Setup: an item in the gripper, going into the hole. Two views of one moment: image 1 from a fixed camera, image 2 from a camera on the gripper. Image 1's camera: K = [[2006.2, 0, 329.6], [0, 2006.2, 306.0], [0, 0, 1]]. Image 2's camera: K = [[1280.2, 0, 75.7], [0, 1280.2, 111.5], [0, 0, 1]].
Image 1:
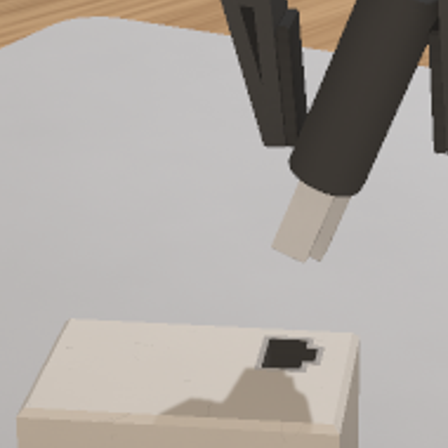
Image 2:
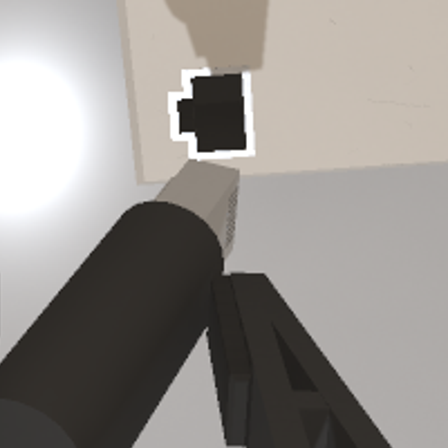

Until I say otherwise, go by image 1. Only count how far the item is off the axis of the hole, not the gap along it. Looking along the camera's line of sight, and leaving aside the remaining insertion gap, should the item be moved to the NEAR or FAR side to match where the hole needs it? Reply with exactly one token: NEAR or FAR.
NEAR
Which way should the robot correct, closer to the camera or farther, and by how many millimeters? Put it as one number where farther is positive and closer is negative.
-1.1 mm
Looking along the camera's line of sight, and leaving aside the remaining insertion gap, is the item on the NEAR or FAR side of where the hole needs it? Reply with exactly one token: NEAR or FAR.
FAR
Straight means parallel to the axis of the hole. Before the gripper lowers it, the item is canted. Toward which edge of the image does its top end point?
Right
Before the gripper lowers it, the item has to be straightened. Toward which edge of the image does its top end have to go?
Left
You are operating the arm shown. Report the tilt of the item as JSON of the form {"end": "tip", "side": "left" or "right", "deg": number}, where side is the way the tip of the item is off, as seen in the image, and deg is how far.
{"end": "tip", "side": "left", "deg": 21}
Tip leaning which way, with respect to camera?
Away from the camera.
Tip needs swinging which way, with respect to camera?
Toward the camera.
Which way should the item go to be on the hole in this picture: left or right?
left
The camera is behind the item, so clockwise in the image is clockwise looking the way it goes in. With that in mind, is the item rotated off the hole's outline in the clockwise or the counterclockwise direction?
It's rotated off in the clockwise direction.
